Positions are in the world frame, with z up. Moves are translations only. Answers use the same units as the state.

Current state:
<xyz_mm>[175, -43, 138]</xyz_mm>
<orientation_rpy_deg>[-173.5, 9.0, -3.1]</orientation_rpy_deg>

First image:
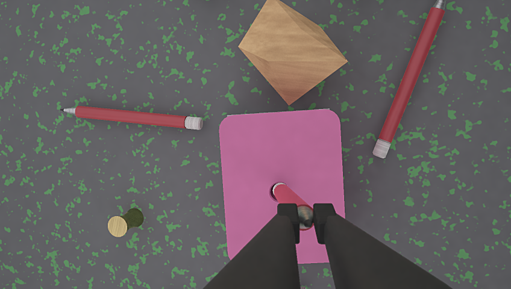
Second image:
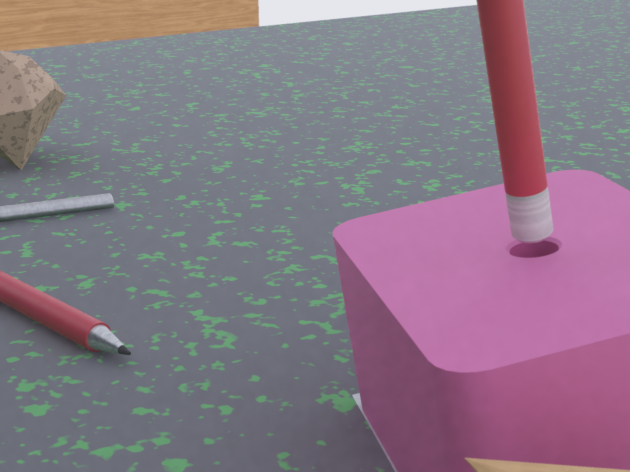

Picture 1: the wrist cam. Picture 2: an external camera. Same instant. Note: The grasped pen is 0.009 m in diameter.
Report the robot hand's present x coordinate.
175
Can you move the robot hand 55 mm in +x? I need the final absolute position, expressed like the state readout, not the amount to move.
[230, -43, 138]
